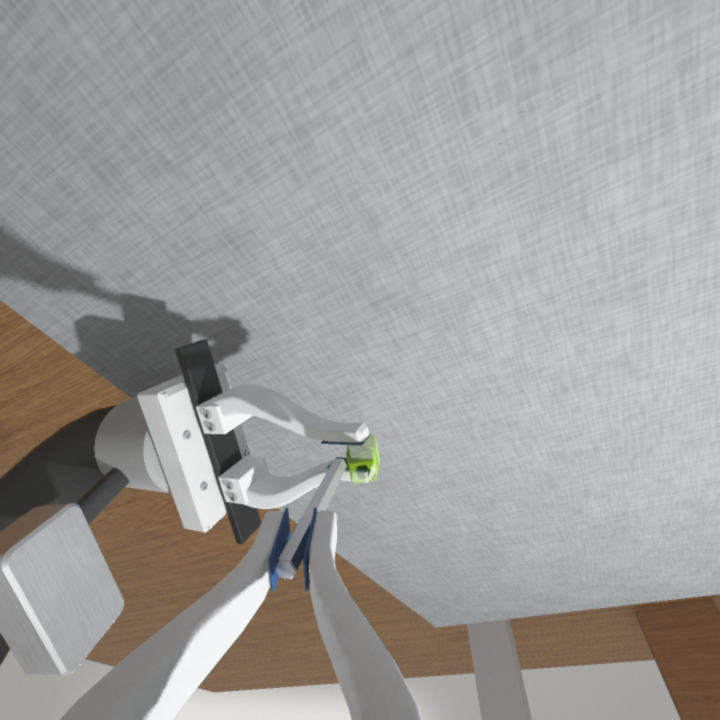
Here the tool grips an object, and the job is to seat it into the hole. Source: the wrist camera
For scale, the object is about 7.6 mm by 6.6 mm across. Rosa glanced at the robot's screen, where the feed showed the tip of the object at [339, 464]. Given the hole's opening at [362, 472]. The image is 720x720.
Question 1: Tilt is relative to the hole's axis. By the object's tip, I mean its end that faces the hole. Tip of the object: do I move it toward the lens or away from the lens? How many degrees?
Toward the lens, 2°

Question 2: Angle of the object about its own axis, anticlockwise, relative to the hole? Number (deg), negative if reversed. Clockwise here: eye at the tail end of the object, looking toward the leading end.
-10

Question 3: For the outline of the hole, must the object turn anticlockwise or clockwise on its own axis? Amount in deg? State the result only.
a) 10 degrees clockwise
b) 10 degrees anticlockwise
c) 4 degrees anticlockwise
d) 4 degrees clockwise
b

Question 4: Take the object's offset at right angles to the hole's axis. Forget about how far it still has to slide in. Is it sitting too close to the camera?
Yes

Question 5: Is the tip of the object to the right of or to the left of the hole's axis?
left

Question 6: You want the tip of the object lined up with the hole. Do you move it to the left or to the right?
right

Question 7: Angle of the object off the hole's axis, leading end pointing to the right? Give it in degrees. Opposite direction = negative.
10

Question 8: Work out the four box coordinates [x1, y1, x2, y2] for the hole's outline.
[354, 465, 370, 479]

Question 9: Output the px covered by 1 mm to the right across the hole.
2.1

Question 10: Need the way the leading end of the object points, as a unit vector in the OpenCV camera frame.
[0.19, -0.21, 0.96]

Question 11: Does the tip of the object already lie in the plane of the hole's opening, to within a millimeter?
yes

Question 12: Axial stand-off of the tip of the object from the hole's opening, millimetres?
0.7 mm

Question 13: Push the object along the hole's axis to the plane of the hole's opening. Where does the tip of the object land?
[339, 463]

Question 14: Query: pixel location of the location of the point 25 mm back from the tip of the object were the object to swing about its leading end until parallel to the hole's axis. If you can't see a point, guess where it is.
[334, 496]

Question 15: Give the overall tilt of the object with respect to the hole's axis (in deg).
10
